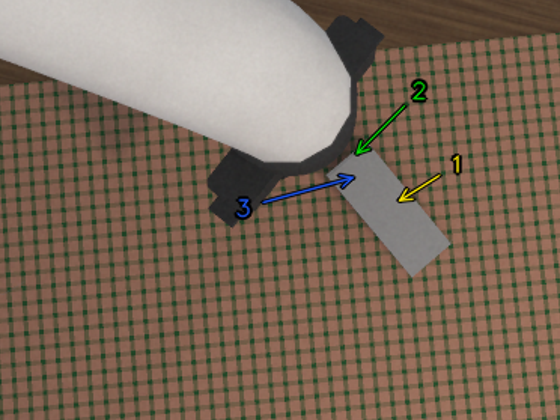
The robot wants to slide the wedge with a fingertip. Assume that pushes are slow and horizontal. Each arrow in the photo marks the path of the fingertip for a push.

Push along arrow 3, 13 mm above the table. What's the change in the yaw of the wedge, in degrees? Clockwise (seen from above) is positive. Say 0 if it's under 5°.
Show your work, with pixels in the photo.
The push goes from (262, 202) to (352, 177).
In the photo, it goes mostly right.
The center of mass is at (378, 197).
The push's line passes above the center of mass.
Pushing right, above the center of mass, turns it clockwise.
Answer: 23
